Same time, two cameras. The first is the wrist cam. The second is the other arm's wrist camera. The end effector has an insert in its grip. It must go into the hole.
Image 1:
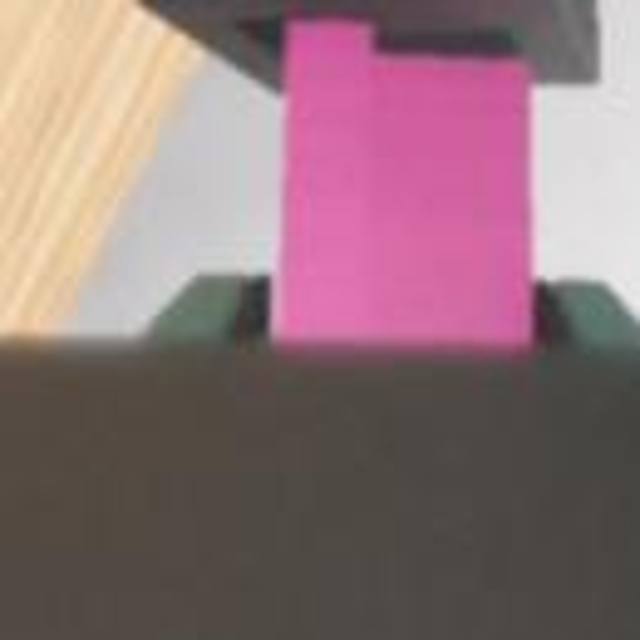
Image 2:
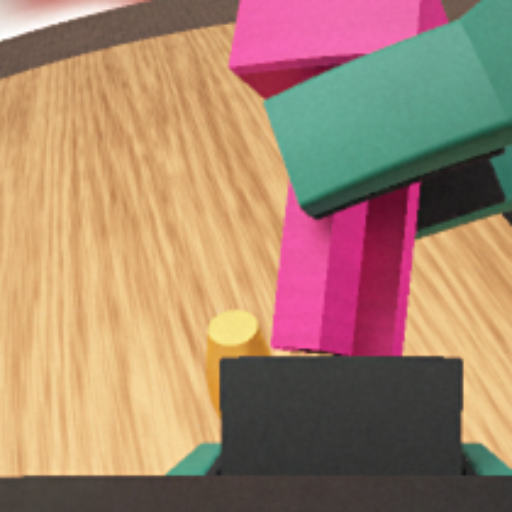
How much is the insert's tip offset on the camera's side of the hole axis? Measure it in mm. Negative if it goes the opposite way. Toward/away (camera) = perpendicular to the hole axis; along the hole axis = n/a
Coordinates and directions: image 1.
-2.8
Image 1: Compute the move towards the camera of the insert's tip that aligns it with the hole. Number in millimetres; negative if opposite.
2.8
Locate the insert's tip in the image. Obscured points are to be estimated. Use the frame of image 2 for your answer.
(321, 352)
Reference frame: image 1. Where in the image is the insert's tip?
(406, 71)
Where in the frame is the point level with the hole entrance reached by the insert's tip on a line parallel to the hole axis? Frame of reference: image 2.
(321, 361)
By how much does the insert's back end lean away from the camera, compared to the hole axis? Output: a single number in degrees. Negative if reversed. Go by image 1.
-6
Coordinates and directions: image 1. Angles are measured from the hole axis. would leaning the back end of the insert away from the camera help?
yes
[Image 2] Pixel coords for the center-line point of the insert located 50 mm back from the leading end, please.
(354, 54)
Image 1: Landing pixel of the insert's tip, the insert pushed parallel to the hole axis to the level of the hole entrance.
(406, 56)
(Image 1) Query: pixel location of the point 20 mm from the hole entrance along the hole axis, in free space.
(386, 287)
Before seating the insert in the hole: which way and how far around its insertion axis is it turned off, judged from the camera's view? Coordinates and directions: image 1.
clockwise 20°
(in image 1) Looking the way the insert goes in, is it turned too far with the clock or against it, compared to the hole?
With it
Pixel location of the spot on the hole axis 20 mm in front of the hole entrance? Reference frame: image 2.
(341, 233)
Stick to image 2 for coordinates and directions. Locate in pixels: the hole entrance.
(341, 361)
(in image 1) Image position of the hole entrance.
(391, 47)
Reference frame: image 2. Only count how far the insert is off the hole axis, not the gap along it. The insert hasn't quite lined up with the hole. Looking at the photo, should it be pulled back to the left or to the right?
It should be pulled back to the right.
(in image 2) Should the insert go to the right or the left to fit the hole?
It should go to the right.
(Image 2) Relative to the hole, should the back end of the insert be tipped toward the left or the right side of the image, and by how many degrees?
Toward the left side, 6 degrees
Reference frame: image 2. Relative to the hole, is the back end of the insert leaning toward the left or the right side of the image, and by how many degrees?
Toward the right side, 6 degrees
